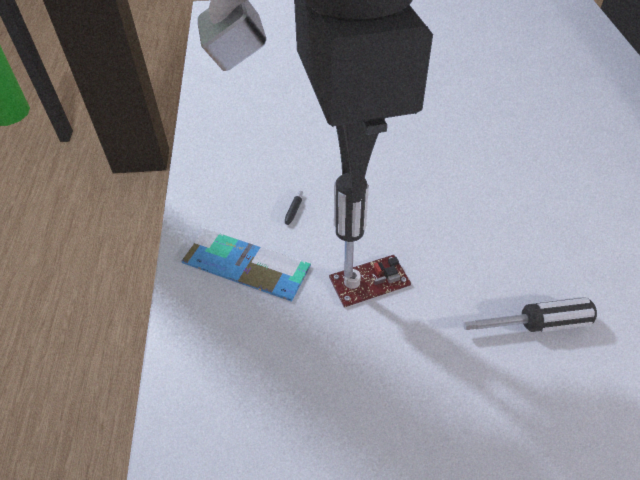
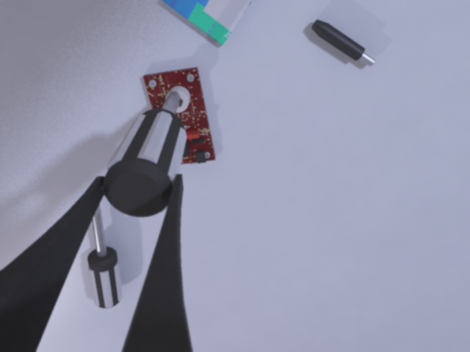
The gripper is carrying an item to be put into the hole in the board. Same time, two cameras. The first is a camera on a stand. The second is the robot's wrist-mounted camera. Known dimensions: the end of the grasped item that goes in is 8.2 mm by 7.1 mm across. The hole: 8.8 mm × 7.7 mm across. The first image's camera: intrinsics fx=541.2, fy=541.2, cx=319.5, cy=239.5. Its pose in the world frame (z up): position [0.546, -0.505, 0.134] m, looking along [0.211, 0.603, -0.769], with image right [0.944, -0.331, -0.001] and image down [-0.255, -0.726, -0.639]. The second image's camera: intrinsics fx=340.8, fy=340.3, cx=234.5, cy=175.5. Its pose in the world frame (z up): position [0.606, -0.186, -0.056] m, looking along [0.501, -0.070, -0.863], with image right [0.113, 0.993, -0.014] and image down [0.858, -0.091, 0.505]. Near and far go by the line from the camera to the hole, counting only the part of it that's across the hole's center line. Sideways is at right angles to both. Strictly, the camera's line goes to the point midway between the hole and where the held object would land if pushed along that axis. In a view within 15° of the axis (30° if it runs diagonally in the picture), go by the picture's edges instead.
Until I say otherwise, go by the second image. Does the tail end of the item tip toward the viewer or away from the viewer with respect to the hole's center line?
toward
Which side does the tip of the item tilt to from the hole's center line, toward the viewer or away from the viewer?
away
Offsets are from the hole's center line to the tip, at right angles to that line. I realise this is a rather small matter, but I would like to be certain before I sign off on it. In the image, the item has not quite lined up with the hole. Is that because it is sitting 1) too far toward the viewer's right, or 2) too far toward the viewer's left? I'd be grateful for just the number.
2
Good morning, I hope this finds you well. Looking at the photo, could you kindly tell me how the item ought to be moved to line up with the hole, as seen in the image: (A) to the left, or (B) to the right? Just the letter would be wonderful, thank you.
B
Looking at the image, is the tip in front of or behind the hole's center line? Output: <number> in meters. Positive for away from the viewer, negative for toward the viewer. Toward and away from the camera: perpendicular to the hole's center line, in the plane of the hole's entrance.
-0.0034
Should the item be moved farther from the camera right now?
Yes
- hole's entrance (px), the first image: (352, 275)
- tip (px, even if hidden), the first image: (348, 275)
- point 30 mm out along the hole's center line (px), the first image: (354, 255)
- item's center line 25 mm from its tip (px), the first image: (348, 257)
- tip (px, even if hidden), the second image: (174, 96)
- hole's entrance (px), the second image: (176, 101)
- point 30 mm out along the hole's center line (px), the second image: (168, 118)
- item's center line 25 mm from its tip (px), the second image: (169, 109)
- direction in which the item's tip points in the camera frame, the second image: [-0.04, -0.50, 0.86]
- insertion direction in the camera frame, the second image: [0.01, -0.51, 0.86]
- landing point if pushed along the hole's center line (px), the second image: (175, 95)
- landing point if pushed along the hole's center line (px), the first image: (348, 276)
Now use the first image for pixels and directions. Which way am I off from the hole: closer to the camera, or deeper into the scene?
Closer to the camera.
